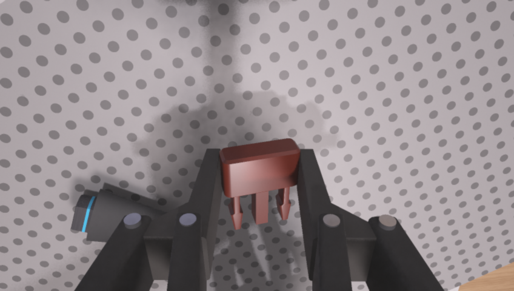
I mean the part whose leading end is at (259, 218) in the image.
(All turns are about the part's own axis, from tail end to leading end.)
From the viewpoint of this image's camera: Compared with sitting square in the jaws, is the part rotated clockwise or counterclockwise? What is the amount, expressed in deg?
16° counterclockwise
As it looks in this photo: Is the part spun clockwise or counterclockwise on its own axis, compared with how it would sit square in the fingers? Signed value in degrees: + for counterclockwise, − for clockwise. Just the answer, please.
16
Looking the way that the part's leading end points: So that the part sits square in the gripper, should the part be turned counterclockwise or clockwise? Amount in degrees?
16° clockwise
